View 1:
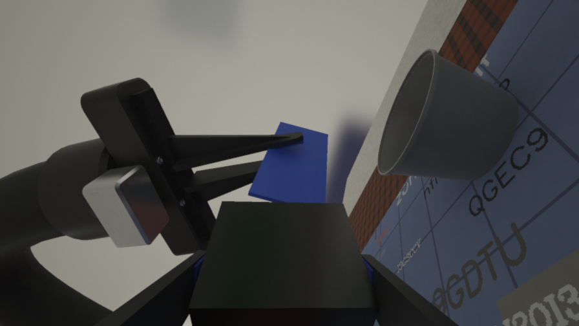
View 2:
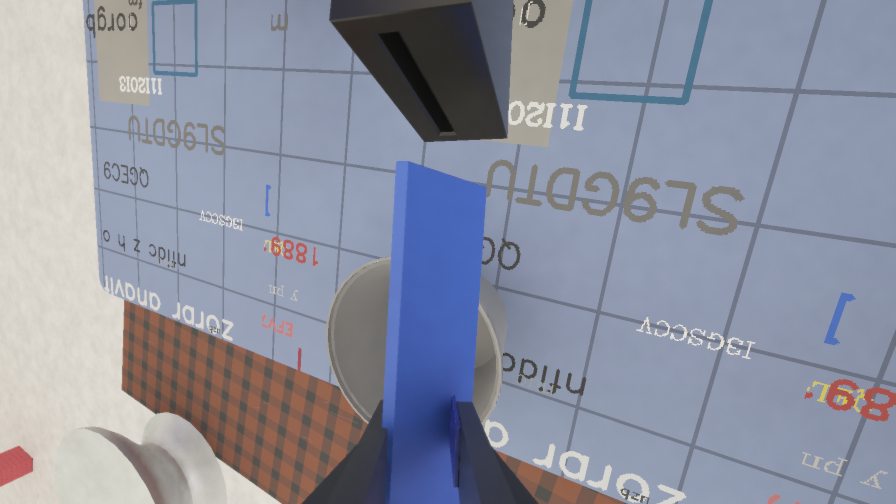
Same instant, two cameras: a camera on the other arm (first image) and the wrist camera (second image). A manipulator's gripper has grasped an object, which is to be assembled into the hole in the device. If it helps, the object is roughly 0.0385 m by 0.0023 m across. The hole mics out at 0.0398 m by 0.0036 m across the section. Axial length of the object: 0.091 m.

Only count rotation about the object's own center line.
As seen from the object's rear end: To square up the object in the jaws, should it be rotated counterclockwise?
No

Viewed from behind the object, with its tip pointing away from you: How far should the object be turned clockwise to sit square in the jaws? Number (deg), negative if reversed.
27
